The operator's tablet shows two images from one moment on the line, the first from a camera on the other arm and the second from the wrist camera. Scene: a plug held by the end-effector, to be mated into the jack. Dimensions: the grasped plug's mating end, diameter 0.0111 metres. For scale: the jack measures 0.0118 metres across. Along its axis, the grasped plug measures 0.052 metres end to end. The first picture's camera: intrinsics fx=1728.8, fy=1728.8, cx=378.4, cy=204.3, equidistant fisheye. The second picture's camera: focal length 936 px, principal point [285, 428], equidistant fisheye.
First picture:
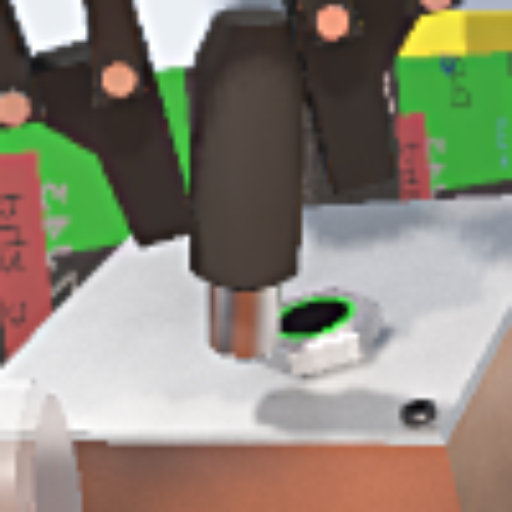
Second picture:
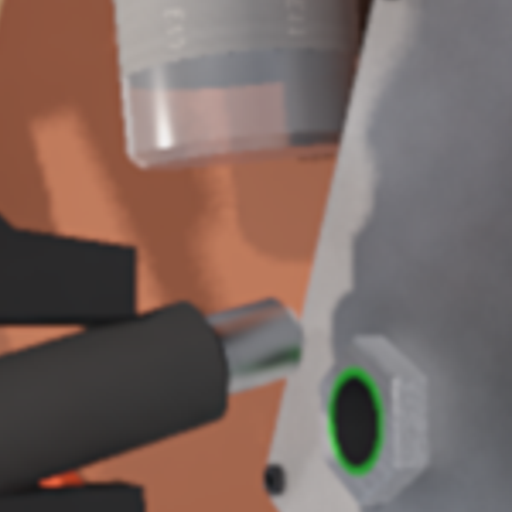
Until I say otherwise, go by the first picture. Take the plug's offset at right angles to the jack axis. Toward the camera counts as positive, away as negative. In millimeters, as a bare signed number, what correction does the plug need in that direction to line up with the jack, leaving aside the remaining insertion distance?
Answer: -11.6
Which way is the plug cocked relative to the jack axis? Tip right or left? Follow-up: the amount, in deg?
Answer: 15° left
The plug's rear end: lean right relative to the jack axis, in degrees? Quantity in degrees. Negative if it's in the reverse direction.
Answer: 15
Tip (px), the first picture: [242, 351]
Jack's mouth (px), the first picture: [312, 317]
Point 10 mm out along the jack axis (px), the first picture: [298, 261]
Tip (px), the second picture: [289, 333]
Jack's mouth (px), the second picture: [354, 421]
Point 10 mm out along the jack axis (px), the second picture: [284, 425]
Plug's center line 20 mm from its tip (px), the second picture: [157, 374]
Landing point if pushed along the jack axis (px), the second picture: [309, 333]
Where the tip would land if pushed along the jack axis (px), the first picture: [247, 369]
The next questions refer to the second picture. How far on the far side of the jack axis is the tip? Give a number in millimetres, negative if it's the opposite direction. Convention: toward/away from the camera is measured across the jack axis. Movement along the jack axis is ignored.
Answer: 11.6
